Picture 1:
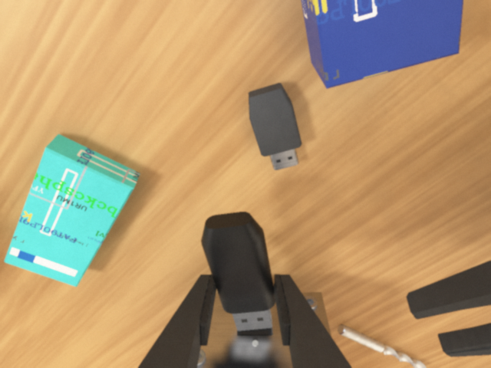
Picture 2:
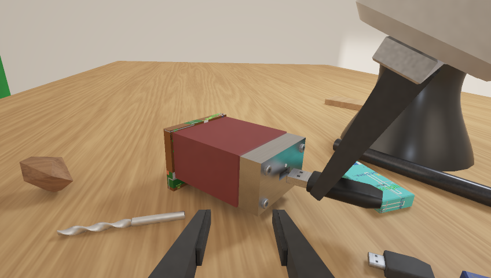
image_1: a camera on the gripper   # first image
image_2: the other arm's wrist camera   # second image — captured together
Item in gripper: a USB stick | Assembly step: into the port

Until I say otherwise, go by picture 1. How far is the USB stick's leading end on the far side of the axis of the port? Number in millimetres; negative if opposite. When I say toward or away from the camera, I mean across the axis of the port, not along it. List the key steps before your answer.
Picture 1: tip at (254, 323), port at (254, 329)
Picture 2: tip at (289, 175), port at (284, 173)
Let g be the gap along the axis, d the offset away from picture 1's camera, and s the offset to the right in picture 1
s ≈ -0.1 mm
In picture 1 it looks 1.7 mm out along the axis: 0.52 g + 0.85 d = 1.7
In picture 2 it looks 3.1 mm out along the axis: 0.92 g + 0.18 d - 0.36 s = 3.1
Solving: g = 3.3 mm, d = 0.0 mm
Answer: 0.0

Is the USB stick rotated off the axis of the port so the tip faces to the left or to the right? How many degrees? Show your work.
Tip at (254, 323)
30 mm back along its center line: (239, 265)
If it were straight, that would be at (256, 264)
The difference has a component of 16.8 px to the left
At about 3.41 px/mm, that's 16.8 / 3.41 = 4.9 mm
Its back end leans asin(4.9 / 30) = 9° that way, so its tip points to the right
Answer: 9 deg right

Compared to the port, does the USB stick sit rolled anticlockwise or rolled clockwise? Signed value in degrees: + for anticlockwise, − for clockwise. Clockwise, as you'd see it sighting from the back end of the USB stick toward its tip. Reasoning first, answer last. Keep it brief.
Across its tip, its midline runs from (237, 325) to (272, 322)
Matched to the port, that would run from (237, 325) to (272, 321)
So it's rolled about 1° clockwise
Answer: -1

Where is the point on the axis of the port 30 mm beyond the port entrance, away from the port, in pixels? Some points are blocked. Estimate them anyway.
(256, 272)

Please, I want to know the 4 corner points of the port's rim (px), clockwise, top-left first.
(237, 322), (272, 322), (273, 335), (236, 335)

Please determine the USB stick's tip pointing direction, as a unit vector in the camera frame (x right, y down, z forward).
[0.16, 0.81, 0.57]

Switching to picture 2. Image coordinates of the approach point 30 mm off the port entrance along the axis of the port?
(335, 191)

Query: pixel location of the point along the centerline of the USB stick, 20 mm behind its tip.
(324, 184)

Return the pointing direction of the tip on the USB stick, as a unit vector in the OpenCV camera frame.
[-0.88, -0.20, 0.43]

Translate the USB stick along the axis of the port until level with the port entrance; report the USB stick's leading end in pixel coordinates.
(284, 173)

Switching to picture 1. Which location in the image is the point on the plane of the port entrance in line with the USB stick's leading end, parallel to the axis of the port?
(254, 329)
